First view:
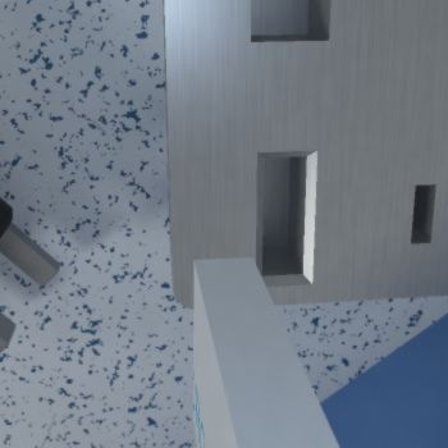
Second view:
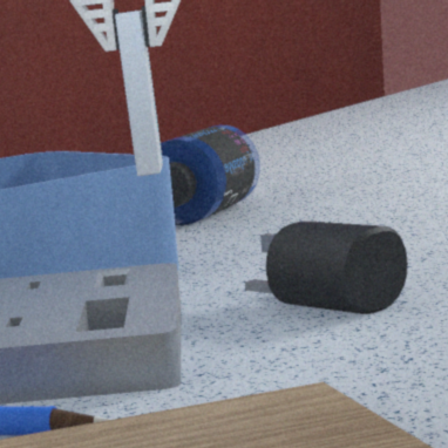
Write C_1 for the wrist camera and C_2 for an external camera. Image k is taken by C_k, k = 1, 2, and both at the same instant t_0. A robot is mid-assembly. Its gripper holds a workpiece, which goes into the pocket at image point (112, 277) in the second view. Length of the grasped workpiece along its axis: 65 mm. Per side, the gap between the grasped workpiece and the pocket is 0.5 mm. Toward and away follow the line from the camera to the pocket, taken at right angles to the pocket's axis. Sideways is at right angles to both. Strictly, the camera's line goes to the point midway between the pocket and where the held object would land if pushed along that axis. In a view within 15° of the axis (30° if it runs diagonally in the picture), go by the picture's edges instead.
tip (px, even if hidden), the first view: [221, 339]
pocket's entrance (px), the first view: [285, 220]
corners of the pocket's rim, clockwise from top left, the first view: [265, 160], [309, 158], [305, 277], [263, 280]
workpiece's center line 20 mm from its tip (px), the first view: [243, 424]
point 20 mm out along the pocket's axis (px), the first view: [306, 257]
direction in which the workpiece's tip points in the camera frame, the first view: [-0.12, -0.25, 0.96]
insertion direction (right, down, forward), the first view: [-0.09, -0.25, 0.96]
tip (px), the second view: [150, 170]
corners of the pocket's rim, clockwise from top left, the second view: [102, 272], [126, 269], [123, 283], [98, 286]
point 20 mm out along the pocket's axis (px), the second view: [107, 232]
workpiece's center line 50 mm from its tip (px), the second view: [134, 49]
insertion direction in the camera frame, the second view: [0.10, 0.95, 0.30]
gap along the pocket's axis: 44 mm
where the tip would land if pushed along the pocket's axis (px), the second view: [160, 272]
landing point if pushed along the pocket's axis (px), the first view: [200, 233]
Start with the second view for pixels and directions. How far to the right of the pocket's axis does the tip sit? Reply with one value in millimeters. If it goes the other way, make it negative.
21
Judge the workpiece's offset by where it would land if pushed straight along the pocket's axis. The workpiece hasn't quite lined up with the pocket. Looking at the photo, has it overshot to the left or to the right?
It has overshot to the right.
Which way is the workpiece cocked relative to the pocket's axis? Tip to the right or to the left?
right
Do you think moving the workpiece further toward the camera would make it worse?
No
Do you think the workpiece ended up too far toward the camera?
No
